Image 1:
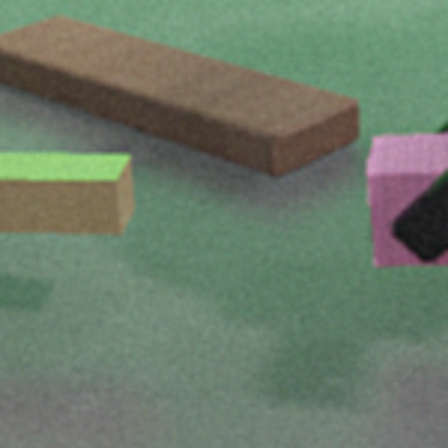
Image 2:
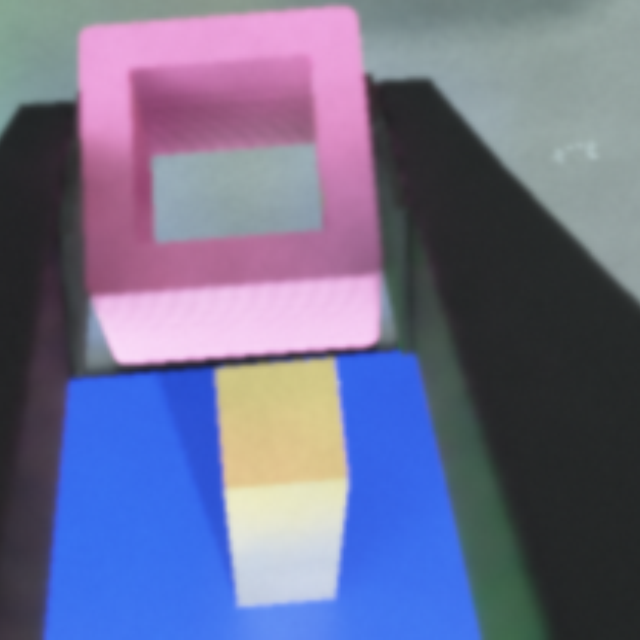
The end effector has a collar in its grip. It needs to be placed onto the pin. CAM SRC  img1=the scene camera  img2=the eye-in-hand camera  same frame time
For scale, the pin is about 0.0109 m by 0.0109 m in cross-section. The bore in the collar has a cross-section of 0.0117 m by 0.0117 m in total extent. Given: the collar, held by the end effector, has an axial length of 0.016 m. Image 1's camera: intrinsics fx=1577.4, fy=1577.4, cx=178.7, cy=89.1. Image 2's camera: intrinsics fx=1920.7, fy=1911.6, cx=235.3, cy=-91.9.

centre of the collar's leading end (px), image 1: (373, 201)
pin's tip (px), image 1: (125, 194)
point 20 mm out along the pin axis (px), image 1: (233, 196)
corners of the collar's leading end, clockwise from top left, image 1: (372, 135), (380, 225), (374, 269), (366, 174)
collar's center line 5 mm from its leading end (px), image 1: (402, 199)
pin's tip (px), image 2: (280, 422)
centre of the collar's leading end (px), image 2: (238, 228)
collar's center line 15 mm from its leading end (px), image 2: (226, 153)
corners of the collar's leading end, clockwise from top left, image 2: (106, 119), (355, 99), (379, 345), (114, 365)
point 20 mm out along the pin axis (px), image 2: (280, 354)
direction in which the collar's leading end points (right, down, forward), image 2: [0.05, 0.46, 0.88]
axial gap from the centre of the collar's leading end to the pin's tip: 44.7 mm
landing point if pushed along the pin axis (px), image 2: (249, 408)
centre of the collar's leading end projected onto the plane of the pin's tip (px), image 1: (129, 196)
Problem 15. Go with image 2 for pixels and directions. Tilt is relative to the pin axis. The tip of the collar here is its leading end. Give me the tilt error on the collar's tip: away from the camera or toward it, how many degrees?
Away from the camera, 2.8°
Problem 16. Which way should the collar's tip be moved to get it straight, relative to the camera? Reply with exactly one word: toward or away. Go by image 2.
toward
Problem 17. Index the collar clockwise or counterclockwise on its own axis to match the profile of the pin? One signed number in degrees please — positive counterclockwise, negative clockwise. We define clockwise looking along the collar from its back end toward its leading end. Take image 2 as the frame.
+1.3
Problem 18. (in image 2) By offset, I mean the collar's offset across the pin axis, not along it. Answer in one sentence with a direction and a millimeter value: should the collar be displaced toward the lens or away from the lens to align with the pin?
It should be displaced 1.4 mm toward the lens.
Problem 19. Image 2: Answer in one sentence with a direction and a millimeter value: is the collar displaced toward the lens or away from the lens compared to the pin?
It is displaced 1.4 mm away from the lens.
